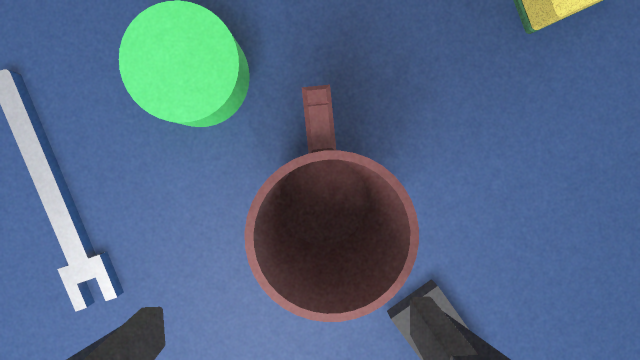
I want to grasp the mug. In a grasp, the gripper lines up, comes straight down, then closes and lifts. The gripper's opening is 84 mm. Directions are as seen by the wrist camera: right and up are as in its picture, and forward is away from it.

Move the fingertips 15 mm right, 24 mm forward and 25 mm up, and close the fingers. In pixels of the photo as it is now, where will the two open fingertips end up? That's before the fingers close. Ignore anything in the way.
(229, 239) and (428, 232)

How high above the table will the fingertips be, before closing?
94 mm

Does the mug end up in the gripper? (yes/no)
yes

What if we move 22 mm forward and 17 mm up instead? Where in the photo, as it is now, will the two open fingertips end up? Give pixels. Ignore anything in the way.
(190, 260) and (394, 253)

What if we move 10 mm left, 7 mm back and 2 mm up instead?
(122, 330) and (384, 320)

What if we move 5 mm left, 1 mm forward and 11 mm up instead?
(151, 293) and (394, 284)
